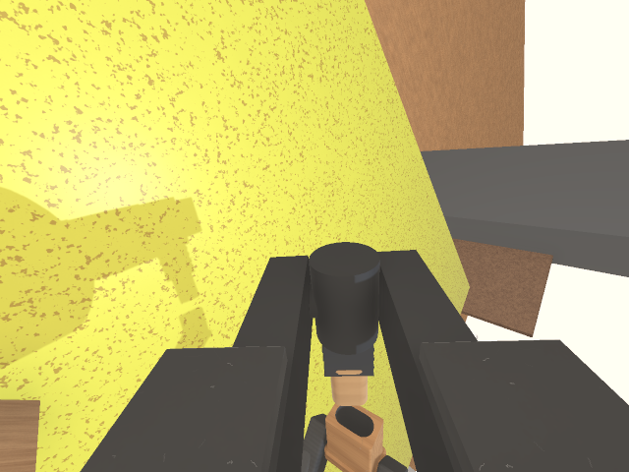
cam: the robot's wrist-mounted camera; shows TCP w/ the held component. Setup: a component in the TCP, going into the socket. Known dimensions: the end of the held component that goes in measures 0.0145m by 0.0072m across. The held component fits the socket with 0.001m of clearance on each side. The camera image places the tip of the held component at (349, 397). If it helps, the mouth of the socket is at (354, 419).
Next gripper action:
Tilt the component's back end 4 deg away from the camera, pivoting on its tip. Roll it 32 deg clockwise, as seen from its back end. Move the component 2 mm right and 3 mm toward the camera. Then push it straight in.
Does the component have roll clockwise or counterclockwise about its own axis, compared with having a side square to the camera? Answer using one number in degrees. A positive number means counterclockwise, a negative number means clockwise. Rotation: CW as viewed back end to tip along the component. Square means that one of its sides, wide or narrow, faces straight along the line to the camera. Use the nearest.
2
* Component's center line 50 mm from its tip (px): (345, 300)
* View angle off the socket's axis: 34 deg
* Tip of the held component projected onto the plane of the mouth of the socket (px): (350, 411)
